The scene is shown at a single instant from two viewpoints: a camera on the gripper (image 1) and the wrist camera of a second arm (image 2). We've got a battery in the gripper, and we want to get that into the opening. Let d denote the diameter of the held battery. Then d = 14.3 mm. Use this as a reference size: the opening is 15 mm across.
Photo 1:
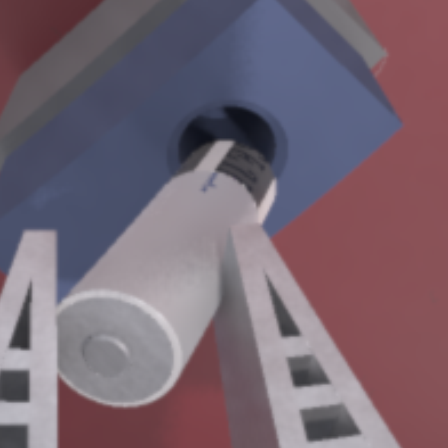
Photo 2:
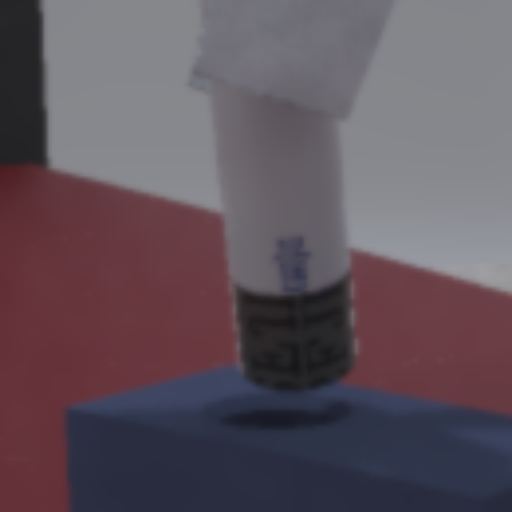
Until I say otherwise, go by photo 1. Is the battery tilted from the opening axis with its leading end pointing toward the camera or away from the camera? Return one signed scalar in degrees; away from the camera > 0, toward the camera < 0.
8
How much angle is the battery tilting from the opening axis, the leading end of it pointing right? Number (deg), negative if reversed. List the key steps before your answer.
Leading end at (227, 184)
50 mm back along its center line: (110, 351)
If it were straight, that would be at (249, 399)
The difference has a component of 133.7 px left
At about 10.31 px/mm, that's 133.7 / 10.31 = 13.0 mm
Its back end leans asin(13.0 / 50) = 15° that way, so its leading end points right
Final answer: 15
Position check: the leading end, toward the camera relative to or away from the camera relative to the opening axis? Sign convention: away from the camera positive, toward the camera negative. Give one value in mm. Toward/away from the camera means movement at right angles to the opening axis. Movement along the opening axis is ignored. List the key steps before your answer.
Photo 1: leading end at (227, 184), opening at (227, 154)
Photo 2: leading end at (298, 364), opening at (277, 410)
Let g be the gap along the axis, d the offset away from photo 1's camera, and s the offset to the right in photo 1
s ≈ -0.5 mm
In photo 1 it looks 4.6 mm out along the axis: 0.43 g + 0.9 d = 4.6
In photo 2 it looks 5.5 mm out along the axis: 0.97 g + 0.05 d + 0.23 s = 5.5
Solving: g = 5.7 mm, d = 2.4 mm
Final answer: 2.4
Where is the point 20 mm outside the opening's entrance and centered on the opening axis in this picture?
(234, 216)
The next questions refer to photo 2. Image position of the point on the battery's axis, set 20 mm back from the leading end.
(284, 214)
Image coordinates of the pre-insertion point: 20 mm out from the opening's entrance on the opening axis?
(275, 247)
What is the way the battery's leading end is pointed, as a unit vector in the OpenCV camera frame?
[0.12, 0.80, 0.59]
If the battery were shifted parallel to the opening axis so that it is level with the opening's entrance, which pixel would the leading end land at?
(298, 409)
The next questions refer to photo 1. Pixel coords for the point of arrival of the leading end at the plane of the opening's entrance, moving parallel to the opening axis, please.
(226, 168)
